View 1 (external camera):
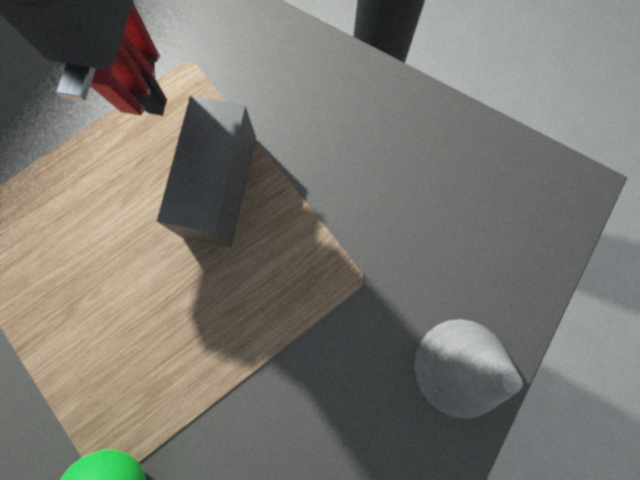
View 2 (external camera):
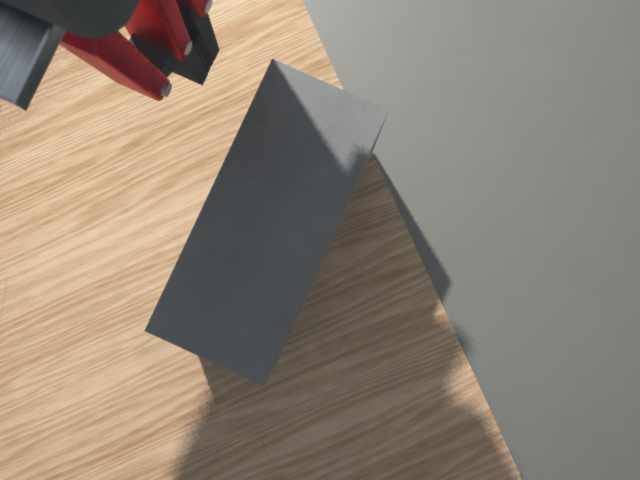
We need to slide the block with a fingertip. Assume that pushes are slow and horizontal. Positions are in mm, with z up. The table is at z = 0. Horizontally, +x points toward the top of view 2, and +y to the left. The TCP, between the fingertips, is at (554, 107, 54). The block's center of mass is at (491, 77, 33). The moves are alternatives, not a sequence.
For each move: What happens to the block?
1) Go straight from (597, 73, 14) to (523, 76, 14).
It slides along with almost no turn.
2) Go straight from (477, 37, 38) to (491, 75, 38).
It slides along with almost no turn.
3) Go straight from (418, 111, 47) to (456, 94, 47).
It slides along with almost no turn.
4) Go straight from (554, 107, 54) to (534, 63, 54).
It slides, and turns clockwise by about 20° (seen from above).
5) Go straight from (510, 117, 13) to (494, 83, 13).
It slides along with almost no turn.
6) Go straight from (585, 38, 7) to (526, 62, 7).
It slides along with almost no turn.
